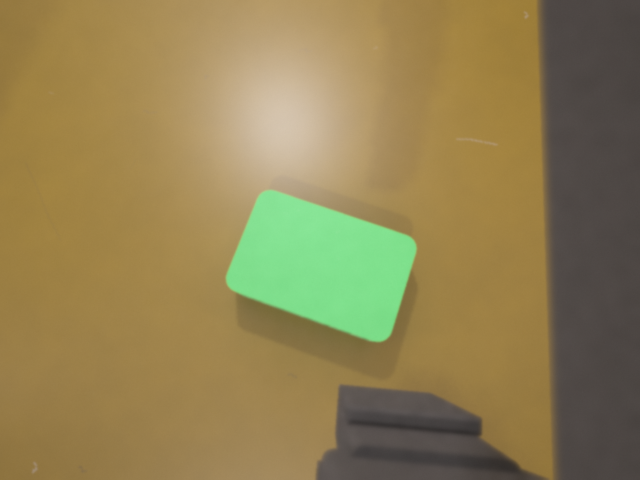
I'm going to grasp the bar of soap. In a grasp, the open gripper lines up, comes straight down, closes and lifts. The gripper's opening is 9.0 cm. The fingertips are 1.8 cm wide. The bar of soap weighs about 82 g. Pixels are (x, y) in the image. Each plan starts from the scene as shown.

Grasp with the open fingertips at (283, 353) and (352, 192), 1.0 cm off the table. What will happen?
It's held firmly, and lifts cleanly.

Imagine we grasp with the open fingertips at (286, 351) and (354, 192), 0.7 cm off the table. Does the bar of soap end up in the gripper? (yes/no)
yes

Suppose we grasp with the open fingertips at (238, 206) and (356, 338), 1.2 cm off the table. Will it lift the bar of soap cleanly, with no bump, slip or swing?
No

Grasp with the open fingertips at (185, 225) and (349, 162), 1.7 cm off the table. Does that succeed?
No

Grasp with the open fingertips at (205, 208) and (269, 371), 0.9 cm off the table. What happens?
It slips out as the fingers close.

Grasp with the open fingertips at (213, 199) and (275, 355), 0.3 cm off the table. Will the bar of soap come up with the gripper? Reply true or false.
false
